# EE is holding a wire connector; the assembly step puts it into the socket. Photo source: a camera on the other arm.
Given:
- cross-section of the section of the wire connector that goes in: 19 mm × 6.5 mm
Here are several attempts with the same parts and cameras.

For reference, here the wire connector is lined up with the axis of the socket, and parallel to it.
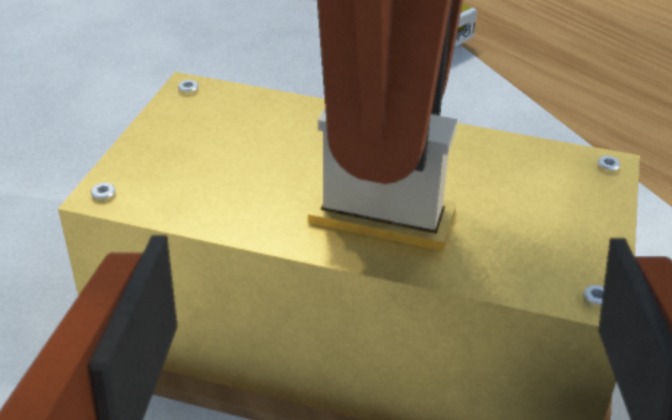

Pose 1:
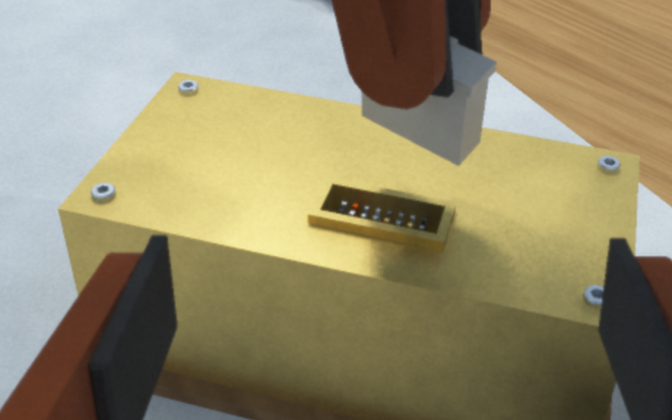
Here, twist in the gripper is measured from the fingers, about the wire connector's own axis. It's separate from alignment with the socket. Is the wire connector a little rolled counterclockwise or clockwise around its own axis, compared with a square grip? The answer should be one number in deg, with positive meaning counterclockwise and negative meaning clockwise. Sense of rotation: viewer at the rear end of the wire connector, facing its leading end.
-9
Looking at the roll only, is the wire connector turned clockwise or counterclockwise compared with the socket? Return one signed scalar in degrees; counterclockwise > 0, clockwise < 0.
-21
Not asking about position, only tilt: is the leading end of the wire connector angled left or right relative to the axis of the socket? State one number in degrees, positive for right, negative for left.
1
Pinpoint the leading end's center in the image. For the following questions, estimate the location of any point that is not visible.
(420, 130)
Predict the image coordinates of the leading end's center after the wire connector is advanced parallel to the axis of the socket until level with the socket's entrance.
(415, 185)
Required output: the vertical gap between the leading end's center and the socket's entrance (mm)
11.7 mm

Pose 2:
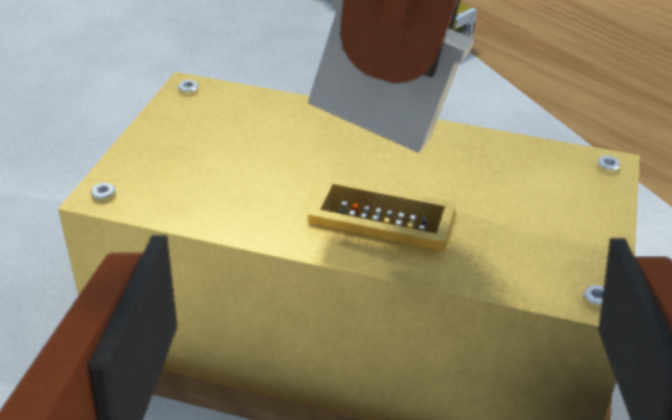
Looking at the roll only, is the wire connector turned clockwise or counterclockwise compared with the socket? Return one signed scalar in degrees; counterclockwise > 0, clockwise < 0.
-6
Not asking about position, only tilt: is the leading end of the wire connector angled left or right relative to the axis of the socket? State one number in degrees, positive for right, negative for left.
-15
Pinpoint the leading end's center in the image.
(368, 122)
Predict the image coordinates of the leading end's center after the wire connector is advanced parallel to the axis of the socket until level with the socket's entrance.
(365, 205)
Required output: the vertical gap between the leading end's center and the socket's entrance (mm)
16.8 mm

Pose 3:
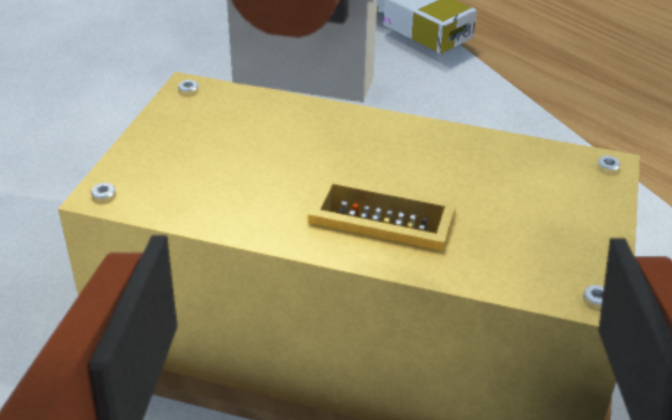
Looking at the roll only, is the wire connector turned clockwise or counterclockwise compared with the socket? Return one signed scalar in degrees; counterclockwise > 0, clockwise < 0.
3
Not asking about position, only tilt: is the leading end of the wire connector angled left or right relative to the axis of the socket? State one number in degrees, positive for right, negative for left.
0
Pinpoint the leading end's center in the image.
(303, 81)
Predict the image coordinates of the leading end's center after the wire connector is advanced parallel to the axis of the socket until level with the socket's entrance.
(305, 227)
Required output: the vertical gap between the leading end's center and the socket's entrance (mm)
27.7 mm

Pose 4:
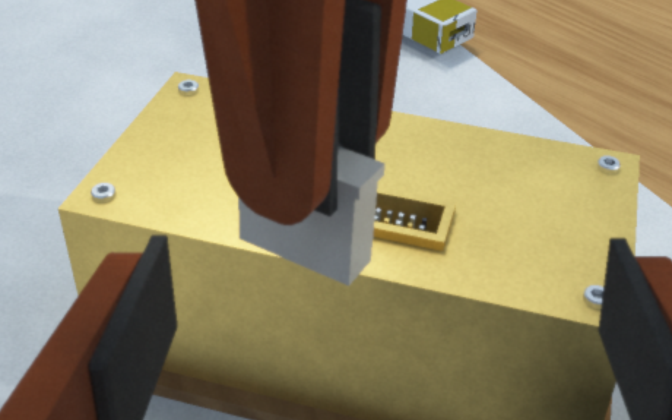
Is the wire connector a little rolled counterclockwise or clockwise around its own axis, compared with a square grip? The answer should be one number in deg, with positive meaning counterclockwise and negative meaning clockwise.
0
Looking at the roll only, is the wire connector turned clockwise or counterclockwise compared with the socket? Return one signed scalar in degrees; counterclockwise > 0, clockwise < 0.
-14
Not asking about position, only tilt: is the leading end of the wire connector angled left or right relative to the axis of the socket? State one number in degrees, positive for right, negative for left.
-2
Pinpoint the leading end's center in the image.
(304, 251)
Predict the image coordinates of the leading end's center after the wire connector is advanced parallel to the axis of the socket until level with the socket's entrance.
(304, 275)
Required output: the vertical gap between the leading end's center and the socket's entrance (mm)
4.9 mm

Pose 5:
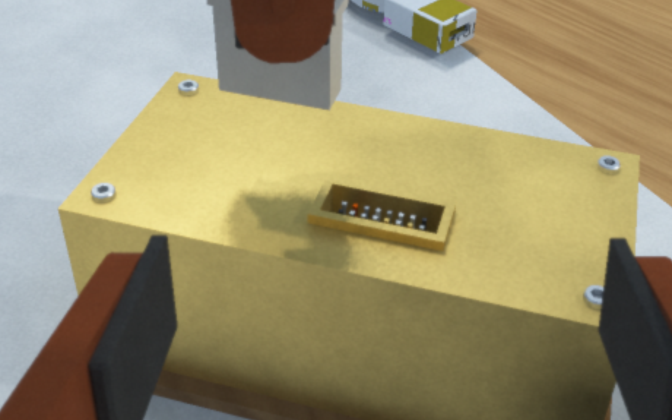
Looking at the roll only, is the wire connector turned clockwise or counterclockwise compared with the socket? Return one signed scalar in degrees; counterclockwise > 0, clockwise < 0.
0
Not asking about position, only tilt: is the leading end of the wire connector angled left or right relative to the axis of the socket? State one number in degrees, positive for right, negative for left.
0
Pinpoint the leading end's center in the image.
(280, 91)
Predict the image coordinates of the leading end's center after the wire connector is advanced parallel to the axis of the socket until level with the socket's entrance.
(282, 166)
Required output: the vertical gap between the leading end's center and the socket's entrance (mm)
15.6 mm

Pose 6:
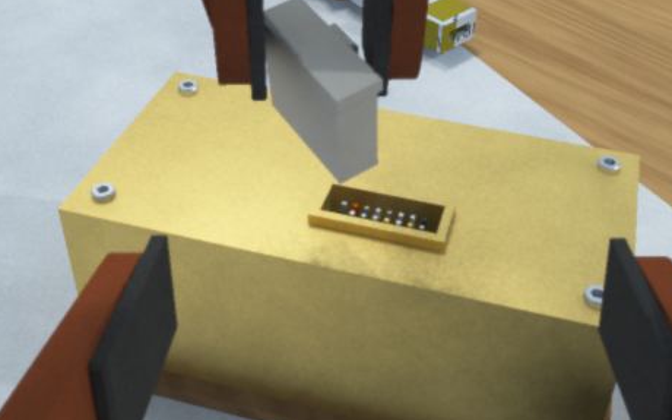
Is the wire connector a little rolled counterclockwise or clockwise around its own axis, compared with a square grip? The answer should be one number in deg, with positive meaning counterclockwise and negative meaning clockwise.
28
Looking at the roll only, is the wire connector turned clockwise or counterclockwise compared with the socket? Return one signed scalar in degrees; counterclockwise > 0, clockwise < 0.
-40
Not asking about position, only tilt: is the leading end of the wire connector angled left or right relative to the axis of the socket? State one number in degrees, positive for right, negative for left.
2
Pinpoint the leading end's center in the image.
(323, 135)
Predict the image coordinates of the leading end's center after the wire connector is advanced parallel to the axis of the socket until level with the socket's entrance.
(322, 230)
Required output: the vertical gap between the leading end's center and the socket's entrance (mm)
18.8 mm

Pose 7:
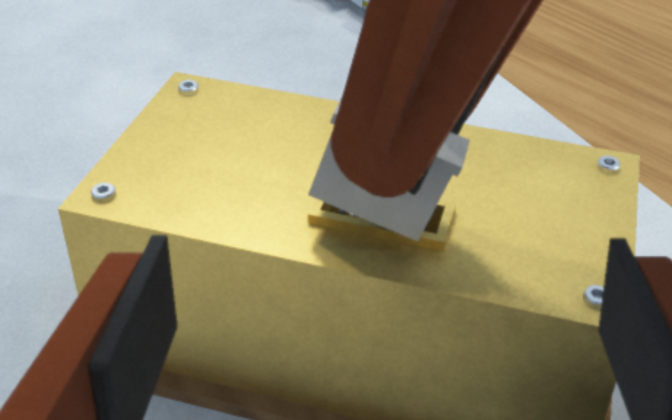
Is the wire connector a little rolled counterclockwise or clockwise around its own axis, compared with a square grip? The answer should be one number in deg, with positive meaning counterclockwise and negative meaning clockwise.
13
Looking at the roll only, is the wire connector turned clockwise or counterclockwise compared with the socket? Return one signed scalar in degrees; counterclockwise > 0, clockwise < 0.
1
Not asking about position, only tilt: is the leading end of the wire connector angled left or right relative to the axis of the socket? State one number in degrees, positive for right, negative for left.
-16
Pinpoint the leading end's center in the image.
(367, 206)
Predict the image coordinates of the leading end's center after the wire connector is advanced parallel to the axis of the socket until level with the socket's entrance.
(366, 219)
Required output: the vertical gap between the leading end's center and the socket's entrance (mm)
2.8 mm
